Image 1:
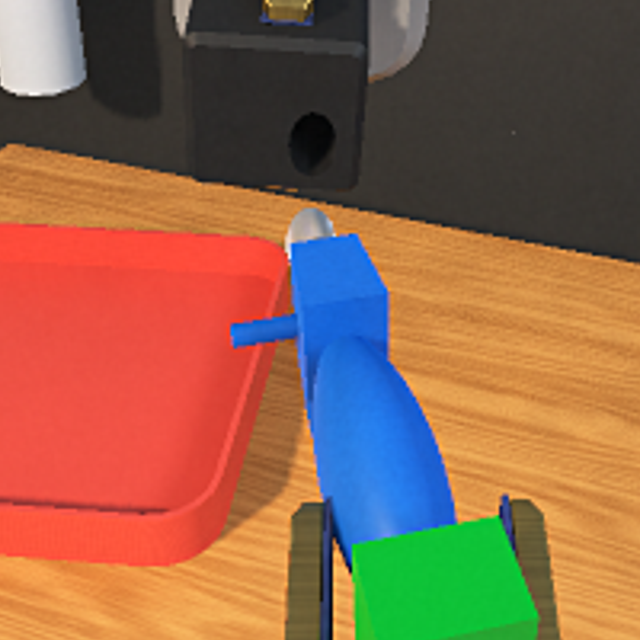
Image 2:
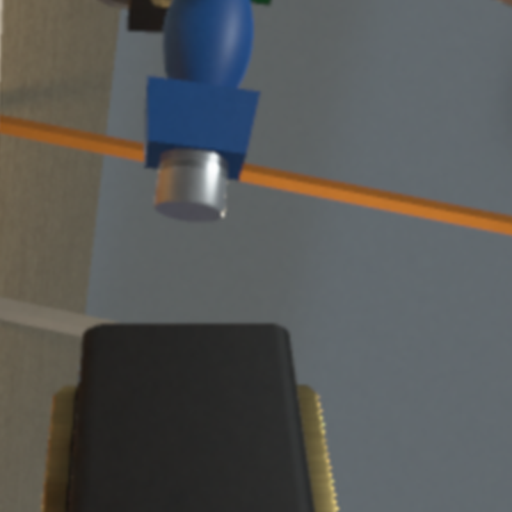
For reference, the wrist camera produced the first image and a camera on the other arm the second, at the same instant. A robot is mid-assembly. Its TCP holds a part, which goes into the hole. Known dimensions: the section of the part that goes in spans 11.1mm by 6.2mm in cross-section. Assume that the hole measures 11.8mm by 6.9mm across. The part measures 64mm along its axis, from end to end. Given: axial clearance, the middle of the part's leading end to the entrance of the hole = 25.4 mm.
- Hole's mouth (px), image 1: (312, 145)
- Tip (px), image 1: (310, 242)
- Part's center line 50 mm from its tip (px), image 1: (411, 574)
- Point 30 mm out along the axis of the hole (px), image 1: (303, 297)
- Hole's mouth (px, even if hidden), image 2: (156, 349)
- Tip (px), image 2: (188, 211)
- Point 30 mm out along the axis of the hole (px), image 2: (156, 193)
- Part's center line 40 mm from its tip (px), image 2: (209, 27)
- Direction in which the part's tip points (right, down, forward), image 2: [-0.10, 0.83, -0.55]
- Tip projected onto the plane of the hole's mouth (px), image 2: (194, 347)
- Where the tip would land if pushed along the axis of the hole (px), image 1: (317, 117)

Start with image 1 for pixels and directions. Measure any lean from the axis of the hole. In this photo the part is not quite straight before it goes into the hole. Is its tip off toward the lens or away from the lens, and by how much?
Away from the lens, 7°

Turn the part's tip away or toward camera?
toward

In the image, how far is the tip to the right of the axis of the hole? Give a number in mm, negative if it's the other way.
+0.5

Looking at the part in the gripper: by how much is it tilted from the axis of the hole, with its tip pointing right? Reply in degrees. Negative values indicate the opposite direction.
-12

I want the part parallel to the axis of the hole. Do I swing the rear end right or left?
Left

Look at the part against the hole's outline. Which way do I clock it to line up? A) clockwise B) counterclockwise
A

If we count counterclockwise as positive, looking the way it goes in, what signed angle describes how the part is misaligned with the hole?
5°

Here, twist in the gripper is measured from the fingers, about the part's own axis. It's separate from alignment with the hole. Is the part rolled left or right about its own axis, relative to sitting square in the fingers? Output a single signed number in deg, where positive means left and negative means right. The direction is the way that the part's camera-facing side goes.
+1

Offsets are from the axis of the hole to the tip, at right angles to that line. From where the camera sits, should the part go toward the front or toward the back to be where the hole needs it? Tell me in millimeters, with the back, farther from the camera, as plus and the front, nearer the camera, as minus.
+5.1 mm

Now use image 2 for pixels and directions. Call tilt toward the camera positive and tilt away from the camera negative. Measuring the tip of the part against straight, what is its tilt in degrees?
-12°

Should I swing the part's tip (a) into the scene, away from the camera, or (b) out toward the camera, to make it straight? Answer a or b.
b
